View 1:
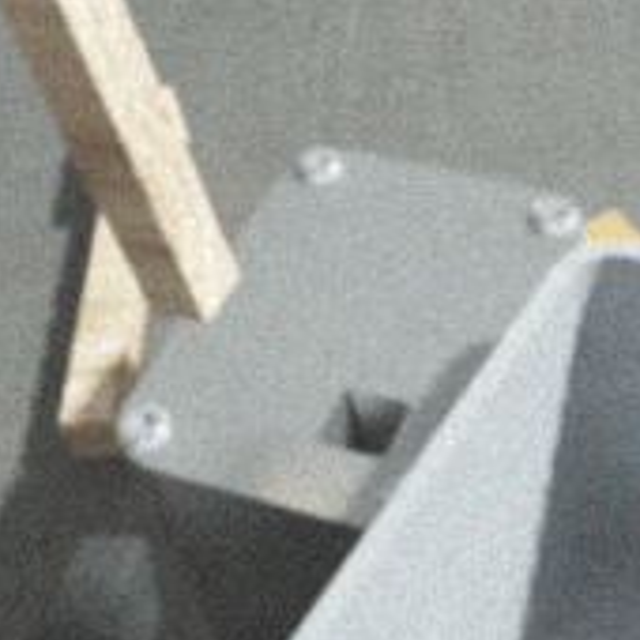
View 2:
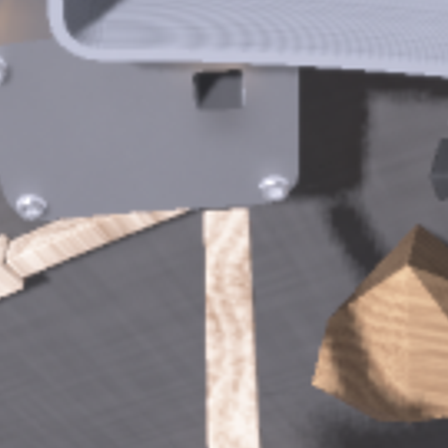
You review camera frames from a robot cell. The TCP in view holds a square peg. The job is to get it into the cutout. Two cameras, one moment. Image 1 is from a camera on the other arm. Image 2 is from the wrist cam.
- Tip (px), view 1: (193, 293)
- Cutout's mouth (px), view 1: (364, 422)
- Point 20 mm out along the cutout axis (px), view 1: (338, 321)
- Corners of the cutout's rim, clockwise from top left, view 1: (345, 386), (413, 403), (382, 460), (313, 442)
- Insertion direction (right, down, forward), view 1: [0.06, 0.59, 0.81]
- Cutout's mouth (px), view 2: (219, 90)
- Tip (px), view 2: (227, 224)
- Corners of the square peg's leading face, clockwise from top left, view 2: (204, 211), (249, 208), (250, 236), (207, 239)
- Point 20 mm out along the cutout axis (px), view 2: (221, 151)
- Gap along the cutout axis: 18.9 mm
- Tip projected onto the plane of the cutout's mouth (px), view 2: (225, 165)
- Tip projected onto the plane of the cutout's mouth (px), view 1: (228, 388)
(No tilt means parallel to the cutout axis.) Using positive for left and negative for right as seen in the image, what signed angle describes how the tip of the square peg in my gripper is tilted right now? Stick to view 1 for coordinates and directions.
-4°
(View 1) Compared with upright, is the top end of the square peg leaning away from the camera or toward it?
away
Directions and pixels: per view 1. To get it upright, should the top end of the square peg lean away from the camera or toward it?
toward
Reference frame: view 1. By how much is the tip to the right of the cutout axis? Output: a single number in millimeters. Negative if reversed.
-16.3
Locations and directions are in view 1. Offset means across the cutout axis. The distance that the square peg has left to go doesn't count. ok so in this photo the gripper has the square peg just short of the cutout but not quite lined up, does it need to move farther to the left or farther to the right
farther to the right
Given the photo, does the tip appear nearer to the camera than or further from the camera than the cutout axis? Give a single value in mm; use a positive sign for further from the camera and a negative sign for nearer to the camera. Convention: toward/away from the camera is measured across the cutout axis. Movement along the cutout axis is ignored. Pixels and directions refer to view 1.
+13.2
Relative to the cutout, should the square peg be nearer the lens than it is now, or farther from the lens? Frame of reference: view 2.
Nearer
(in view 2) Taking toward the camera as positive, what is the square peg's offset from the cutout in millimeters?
-20.9 mm
